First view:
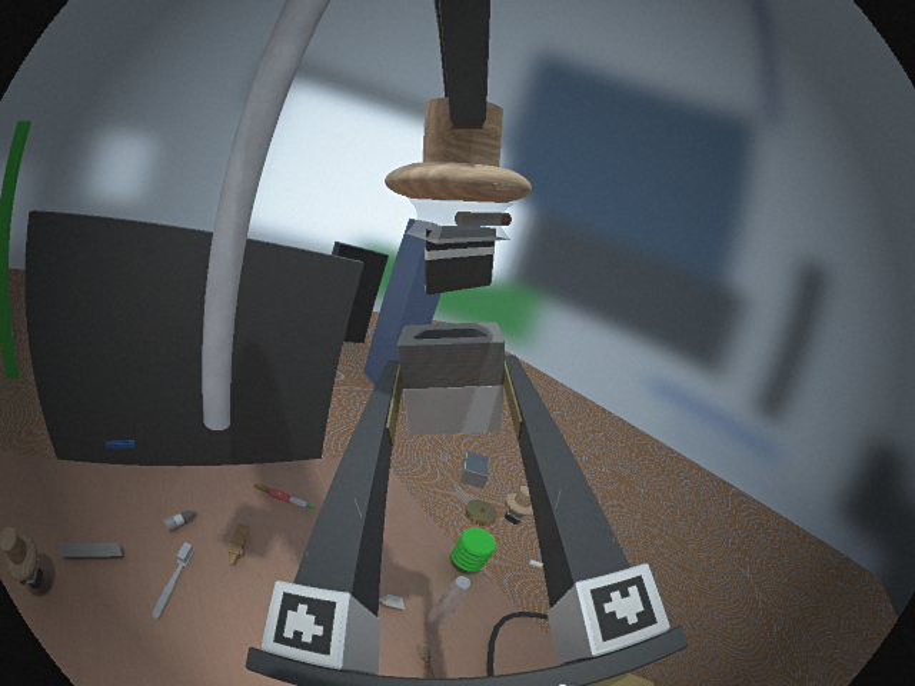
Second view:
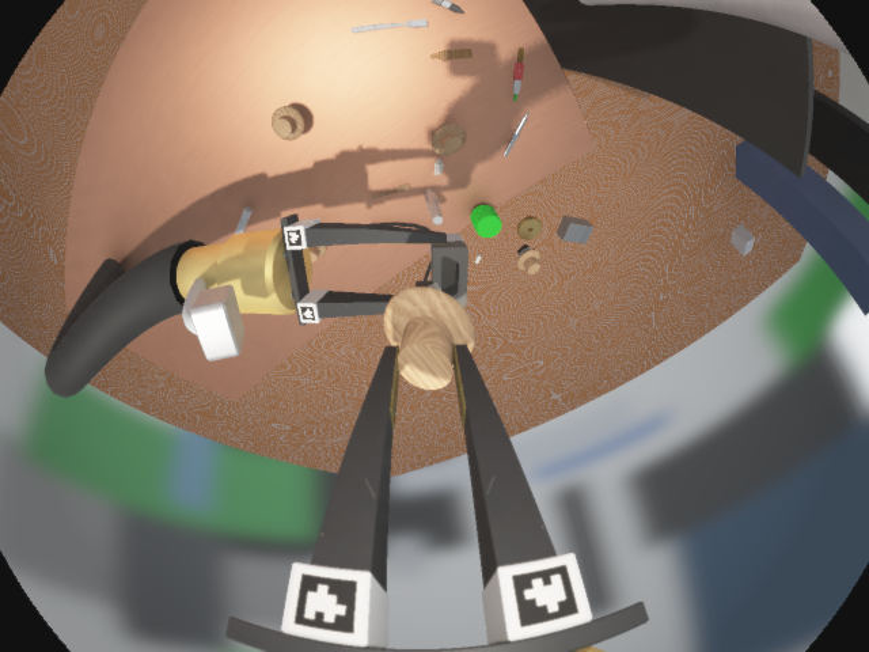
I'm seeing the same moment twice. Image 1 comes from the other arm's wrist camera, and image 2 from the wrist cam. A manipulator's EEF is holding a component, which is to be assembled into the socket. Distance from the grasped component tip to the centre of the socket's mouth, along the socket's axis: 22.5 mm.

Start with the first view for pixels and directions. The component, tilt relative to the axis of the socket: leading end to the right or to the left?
Left

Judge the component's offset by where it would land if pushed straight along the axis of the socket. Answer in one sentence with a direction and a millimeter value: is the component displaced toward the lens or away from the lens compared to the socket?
It is displaced 12 mm toward the lens.

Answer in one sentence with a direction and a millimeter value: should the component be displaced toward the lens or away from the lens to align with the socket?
It should be displaced 12 mm away from the lens.

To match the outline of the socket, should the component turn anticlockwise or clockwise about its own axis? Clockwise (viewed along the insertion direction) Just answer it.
Clockwise

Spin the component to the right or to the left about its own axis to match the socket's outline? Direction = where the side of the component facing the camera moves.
Left

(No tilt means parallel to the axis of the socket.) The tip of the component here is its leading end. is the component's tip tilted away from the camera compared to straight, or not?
yes

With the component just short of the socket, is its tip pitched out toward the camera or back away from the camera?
Back away from the camera

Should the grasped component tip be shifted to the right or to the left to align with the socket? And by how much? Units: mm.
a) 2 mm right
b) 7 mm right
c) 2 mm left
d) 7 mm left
c

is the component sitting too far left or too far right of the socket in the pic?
too far right
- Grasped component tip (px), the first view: (454, 286)
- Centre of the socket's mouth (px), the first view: (450, 332)
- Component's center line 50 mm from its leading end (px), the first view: (462, 149)
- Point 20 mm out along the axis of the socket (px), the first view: (448, 286)
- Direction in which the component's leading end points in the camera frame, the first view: [-0.06, 0.89, 0.46]
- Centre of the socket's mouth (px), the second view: (450, 279)
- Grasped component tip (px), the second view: (434, 295)
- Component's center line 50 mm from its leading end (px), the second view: (427, 346)
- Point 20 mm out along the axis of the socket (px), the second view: (452, 290)
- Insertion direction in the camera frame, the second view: [-0.05, -0.49, 0.87]
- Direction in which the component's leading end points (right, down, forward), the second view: [0.05, -0.55, 0.83]
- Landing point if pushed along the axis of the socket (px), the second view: (432, 282)
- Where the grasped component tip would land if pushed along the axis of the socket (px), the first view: (456, 342)

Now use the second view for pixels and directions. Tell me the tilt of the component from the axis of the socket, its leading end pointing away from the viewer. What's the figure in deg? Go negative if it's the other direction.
-3

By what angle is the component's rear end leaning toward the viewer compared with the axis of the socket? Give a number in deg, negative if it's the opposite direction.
-3
